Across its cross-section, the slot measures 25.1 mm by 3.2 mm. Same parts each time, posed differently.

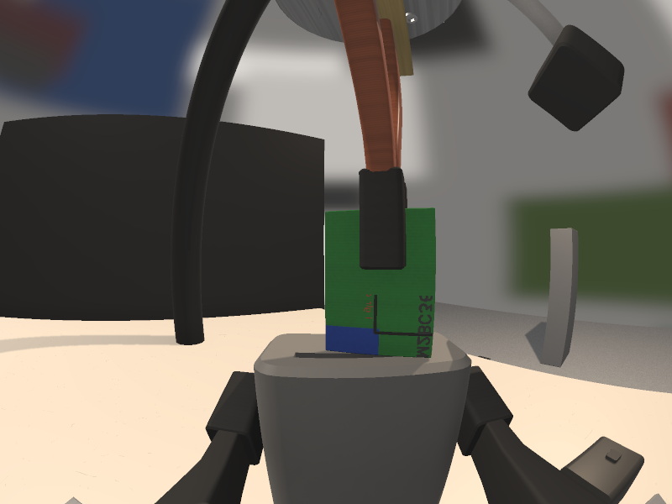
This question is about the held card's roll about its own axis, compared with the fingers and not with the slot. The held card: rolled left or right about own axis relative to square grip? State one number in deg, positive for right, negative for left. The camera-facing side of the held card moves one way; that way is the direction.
0
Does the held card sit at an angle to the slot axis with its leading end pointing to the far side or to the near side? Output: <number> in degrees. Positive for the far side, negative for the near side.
0
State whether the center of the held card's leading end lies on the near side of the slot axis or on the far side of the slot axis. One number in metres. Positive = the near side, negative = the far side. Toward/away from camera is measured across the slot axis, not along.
0.0002
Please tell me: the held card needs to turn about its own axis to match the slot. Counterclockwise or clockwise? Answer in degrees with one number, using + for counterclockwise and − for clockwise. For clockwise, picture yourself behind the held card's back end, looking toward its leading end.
18
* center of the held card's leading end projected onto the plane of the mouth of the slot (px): [377, 356]
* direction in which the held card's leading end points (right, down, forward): [0.00, 1.00, -0.01]

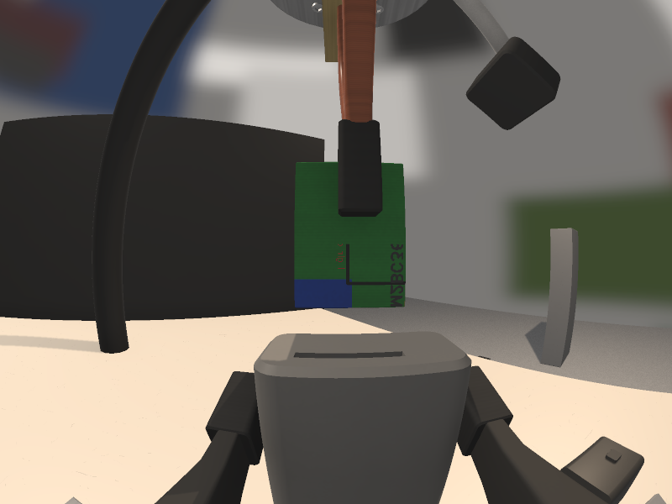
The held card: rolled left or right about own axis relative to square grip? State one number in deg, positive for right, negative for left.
0
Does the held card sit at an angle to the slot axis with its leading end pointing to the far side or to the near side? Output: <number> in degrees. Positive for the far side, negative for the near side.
0
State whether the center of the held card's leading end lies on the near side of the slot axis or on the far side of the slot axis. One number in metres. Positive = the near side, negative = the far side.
0.0000
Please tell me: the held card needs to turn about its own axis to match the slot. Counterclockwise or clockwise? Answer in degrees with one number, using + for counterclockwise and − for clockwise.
0
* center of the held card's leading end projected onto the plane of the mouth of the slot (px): [349, 355]
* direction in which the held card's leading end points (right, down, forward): [0.00, 1.00, -0.01]

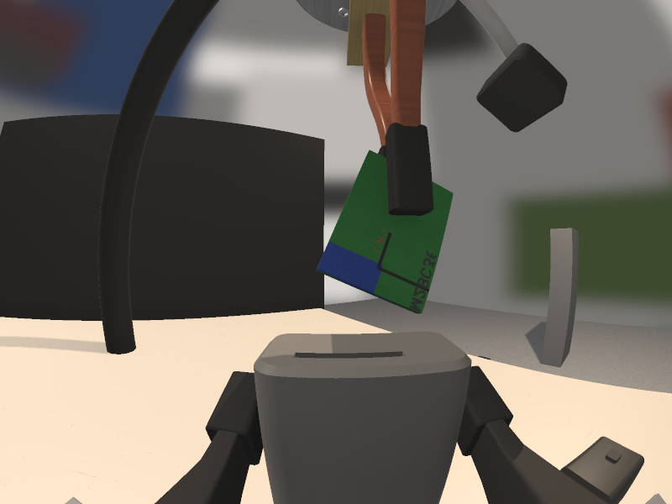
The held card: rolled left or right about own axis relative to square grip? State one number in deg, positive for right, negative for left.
4
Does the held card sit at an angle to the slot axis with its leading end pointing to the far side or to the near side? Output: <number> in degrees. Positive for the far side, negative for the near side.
-20
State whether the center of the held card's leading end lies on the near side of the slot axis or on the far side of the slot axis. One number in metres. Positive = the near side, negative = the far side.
0.0035
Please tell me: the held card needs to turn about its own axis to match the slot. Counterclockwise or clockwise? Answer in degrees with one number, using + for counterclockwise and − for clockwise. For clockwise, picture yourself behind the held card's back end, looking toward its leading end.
-8
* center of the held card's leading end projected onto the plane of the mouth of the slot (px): [369, 361]
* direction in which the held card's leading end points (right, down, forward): [-0.37, 0.88, -0.30]

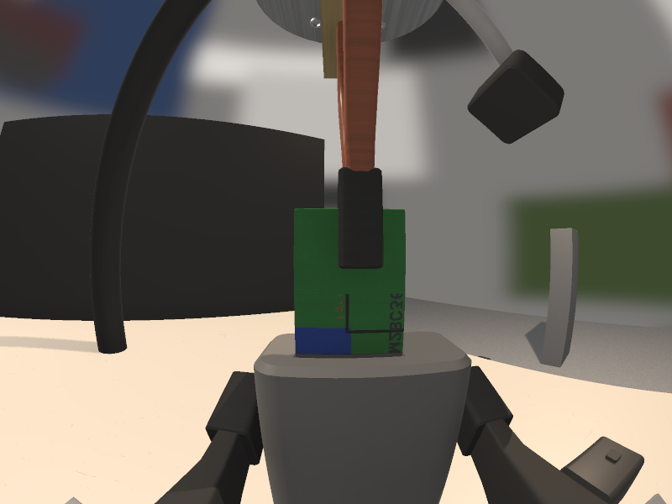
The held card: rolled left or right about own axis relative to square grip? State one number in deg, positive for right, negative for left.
0
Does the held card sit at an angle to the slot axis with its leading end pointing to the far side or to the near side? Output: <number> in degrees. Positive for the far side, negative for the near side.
0
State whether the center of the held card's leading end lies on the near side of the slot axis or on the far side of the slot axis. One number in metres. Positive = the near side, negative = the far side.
0.0002
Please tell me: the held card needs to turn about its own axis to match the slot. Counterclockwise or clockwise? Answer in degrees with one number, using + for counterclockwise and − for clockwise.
0
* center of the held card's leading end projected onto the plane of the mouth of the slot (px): [349, 355]
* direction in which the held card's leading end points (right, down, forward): [0.00, 1.00, -0.01]
